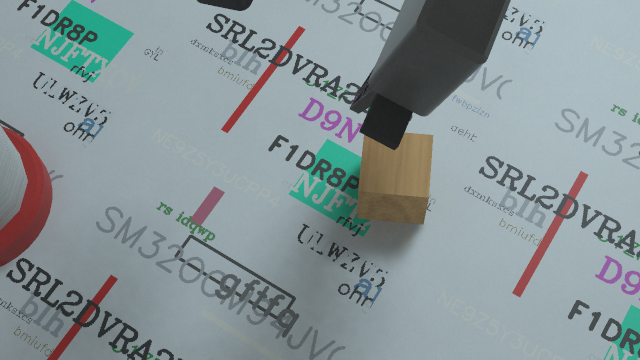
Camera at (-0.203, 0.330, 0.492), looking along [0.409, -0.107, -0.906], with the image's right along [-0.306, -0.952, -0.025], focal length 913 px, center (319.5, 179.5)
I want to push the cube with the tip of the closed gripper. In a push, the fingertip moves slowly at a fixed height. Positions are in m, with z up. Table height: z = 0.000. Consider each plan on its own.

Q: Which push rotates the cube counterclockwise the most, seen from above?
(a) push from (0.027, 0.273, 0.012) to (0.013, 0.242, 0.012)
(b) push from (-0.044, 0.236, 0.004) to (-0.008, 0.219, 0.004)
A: (b)

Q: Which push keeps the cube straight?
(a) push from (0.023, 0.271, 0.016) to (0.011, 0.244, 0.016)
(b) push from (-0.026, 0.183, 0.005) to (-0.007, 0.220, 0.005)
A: (b)

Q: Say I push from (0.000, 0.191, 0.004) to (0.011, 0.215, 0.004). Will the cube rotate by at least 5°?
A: Yes

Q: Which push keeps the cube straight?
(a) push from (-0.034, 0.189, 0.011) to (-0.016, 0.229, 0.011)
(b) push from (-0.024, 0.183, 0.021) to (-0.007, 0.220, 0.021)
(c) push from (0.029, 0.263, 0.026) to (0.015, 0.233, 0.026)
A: (b)
